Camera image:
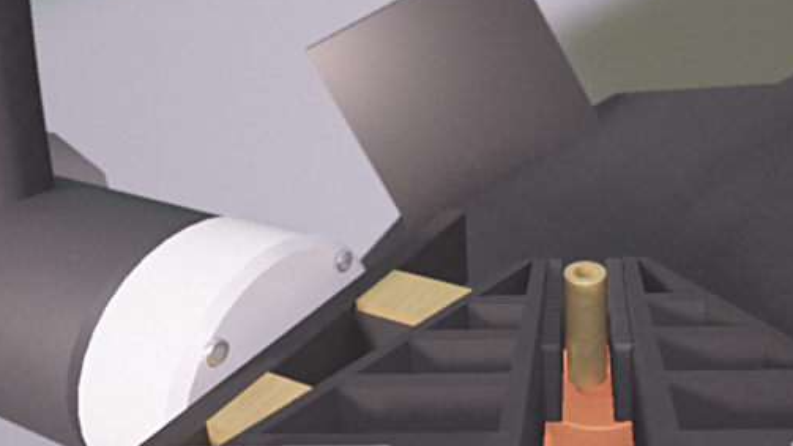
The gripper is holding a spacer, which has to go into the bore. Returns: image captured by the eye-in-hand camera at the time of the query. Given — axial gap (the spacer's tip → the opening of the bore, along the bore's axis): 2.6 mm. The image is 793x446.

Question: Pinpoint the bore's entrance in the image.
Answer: (597, 382)
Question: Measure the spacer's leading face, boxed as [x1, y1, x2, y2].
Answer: [566, 361, 607, 388]
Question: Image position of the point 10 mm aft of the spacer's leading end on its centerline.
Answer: (585, 320)
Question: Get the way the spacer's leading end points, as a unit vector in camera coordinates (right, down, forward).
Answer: [0.03, 0.94, 0.35]
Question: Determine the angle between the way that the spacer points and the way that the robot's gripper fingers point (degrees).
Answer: 89.2
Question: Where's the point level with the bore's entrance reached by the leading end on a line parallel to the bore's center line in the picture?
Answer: (587, 388)
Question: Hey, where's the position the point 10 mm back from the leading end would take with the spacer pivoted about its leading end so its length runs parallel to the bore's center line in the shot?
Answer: (585, 320)
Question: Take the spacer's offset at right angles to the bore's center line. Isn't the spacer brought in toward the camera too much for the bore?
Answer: Yes
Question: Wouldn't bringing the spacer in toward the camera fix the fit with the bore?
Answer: No
